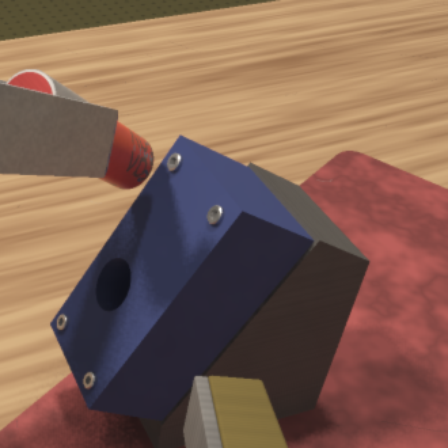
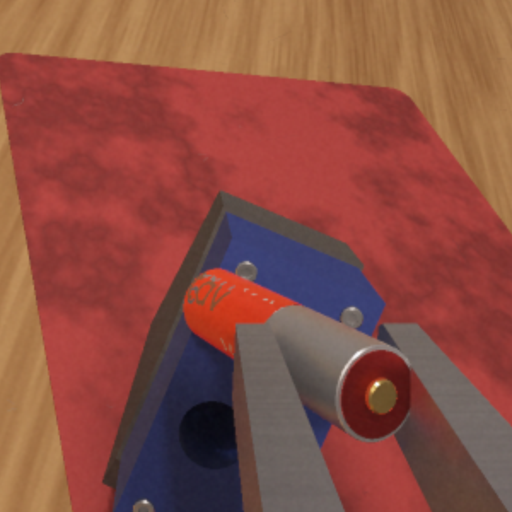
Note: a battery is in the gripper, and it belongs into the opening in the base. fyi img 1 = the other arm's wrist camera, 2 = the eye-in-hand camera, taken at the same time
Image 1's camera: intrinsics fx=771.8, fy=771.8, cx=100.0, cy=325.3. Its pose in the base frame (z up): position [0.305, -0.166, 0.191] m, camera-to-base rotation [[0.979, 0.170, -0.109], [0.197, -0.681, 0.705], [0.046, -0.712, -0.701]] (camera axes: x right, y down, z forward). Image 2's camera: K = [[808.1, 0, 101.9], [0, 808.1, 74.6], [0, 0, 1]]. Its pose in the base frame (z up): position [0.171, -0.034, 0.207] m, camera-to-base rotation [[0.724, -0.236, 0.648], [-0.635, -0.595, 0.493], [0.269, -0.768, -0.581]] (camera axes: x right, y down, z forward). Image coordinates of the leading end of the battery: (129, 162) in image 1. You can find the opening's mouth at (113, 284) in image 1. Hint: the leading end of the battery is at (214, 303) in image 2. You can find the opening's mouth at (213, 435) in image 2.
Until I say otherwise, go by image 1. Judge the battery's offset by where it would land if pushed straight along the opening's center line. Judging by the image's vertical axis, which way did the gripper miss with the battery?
Up
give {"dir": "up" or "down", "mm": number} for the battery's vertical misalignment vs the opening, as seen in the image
{"dir": "up", "mm": 31.8}
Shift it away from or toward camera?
Away
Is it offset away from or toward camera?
Toward
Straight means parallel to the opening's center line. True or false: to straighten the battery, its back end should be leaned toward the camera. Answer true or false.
false
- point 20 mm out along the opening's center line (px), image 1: (53, 267)
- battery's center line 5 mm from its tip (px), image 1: (120, 157)
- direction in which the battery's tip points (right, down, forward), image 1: [0.45, 0.05, 0.89]
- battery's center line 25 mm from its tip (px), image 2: (282, 341)
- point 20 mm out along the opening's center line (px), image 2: (216, 485)
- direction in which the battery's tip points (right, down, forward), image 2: [-0.35, 0.00, 0.94]
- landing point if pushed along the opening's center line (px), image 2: (212, 289)
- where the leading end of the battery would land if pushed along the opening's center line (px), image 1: (155, 173)
